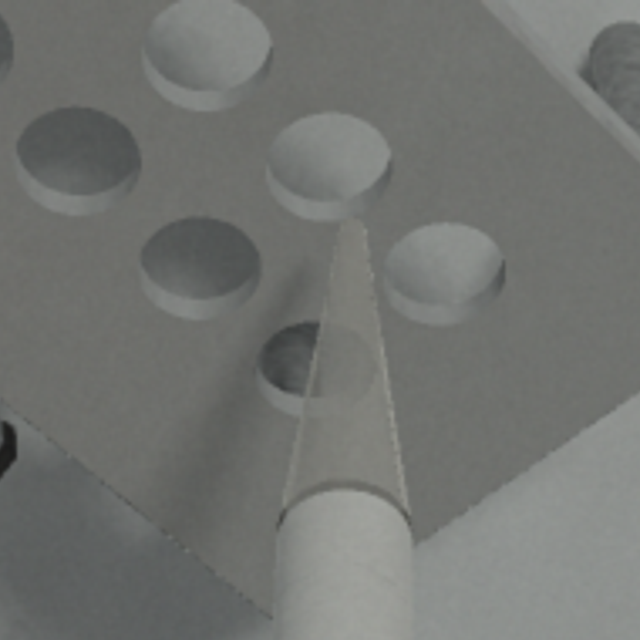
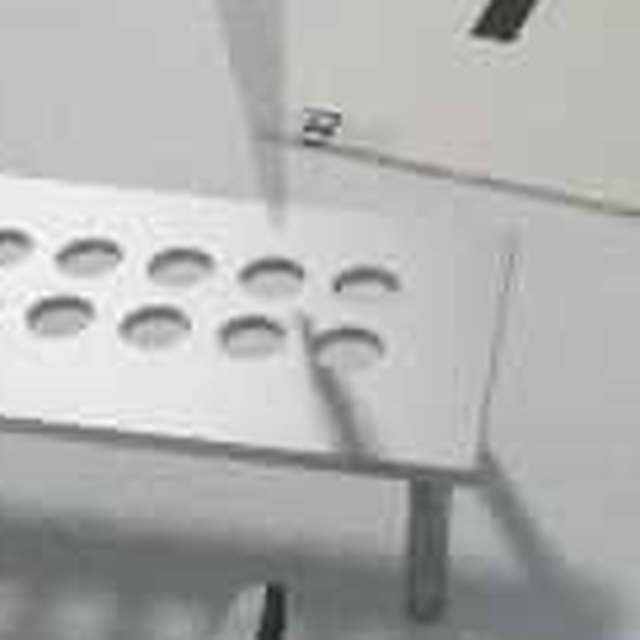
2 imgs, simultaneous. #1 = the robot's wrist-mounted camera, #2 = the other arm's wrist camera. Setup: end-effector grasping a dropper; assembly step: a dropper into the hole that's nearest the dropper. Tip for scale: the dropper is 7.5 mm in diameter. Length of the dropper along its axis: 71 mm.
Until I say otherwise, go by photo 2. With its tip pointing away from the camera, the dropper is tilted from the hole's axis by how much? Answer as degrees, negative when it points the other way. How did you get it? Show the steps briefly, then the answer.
If it were straight, the dropper would be seen about 55° from end-on
It's seen about 54° from end-on
Its rear end leans 55 - 54 = 1° toward the camera, so its tip points away from the camera
=> +1
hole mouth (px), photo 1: [328, 168]
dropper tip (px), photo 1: [352, 228]
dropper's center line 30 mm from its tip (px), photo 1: [344, 528]
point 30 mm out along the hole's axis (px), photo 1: [342, 460]
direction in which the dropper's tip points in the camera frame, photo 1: [0.05, -0.69, 0.72]
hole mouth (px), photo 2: [272, 277]
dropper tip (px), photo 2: [277, 224]
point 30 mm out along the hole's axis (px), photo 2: [256, 44]
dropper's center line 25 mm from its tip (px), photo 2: [253, 25]
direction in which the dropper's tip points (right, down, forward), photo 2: [0.03, 0.65, 0.76]
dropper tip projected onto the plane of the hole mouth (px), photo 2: [280, 272]
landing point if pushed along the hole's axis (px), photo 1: [348, 166]
